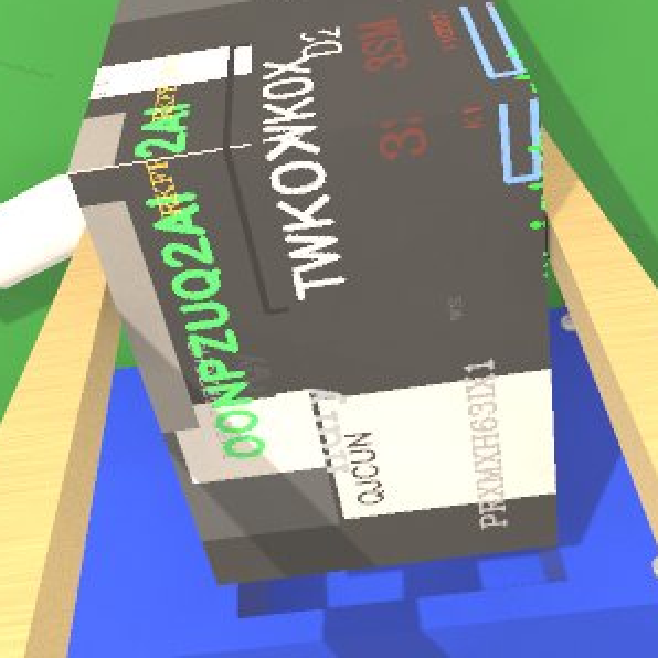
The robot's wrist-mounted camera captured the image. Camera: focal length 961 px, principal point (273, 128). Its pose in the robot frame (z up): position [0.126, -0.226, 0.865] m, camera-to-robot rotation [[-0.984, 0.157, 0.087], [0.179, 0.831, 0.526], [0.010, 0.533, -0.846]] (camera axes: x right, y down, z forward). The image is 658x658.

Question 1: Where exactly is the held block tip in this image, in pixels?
(369, 429)
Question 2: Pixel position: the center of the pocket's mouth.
(382, 462)
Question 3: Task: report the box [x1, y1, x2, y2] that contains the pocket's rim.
[237, 338, 568, 618]
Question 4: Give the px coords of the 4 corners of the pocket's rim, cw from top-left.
(242, 373), (498, 338), (568, 580), (237, 618)
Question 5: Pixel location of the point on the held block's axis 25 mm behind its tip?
(350, 334)
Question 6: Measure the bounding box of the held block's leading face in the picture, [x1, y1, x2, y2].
[217, 305, 558, 585]
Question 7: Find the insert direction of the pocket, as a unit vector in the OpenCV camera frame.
[0.18, 0.83, 0.53]
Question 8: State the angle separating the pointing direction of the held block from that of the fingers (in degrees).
90
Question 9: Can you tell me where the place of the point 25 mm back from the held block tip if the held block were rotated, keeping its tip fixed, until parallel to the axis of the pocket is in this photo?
(351, 334)
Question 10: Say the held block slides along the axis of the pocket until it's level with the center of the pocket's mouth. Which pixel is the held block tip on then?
(377, 472)
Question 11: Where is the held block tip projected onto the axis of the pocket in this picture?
(374, 419)
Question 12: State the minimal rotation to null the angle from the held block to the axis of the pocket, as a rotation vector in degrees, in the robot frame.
[0, 0, 0]
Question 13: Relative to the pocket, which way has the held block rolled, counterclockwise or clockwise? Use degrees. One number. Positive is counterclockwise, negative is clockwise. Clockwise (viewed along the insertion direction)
0
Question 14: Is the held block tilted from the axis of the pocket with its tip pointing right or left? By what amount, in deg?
0°
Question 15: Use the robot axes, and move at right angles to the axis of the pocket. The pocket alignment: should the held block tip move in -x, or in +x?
-x
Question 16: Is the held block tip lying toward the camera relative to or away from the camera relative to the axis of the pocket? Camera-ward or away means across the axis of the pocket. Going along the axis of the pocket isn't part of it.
toward
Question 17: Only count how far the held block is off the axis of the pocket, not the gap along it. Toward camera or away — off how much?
2 mm toward the camera.
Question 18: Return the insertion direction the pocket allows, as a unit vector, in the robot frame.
[0.00, 1.00, 0.00]
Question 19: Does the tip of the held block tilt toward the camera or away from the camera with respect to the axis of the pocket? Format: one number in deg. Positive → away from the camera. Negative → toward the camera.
0
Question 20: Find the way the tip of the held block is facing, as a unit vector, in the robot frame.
[0.00, 1.00, 0.00]
